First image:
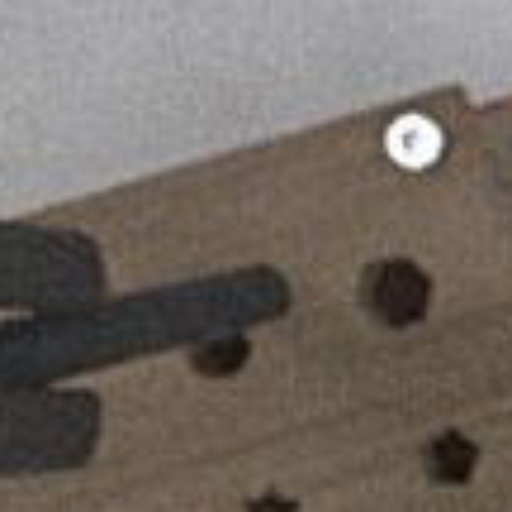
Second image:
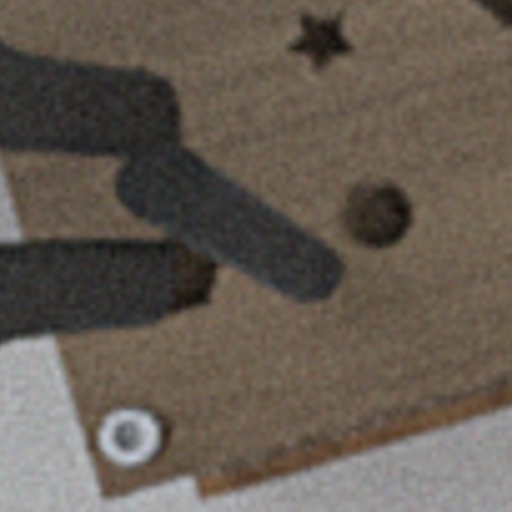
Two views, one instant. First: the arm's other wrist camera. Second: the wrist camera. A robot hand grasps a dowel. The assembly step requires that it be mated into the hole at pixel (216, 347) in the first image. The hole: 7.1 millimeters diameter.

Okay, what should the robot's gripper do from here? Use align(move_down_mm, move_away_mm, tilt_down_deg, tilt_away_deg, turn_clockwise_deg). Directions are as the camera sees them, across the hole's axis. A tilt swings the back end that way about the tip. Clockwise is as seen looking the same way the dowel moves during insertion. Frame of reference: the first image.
align(6.1, 6.1, -11, -9, 0)
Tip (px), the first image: (266, 293)
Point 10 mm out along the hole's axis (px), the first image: (161, 348)
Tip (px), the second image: (309, 272)
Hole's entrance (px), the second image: (375, 215)
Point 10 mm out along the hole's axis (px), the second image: (329, 211)
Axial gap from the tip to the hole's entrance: 0.8 mm
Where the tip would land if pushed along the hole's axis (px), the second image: (313, 272)
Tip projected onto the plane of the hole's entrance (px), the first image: (270, 293)
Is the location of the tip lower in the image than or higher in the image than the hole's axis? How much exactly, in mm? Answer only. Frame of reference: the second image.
Lower, 6.4 mm
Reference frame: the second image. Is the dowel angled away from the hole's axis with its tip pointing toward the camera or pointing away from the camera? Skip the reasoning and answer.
Away
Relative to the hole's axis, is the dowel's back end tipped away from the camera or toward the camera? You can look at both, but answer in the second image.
Toward
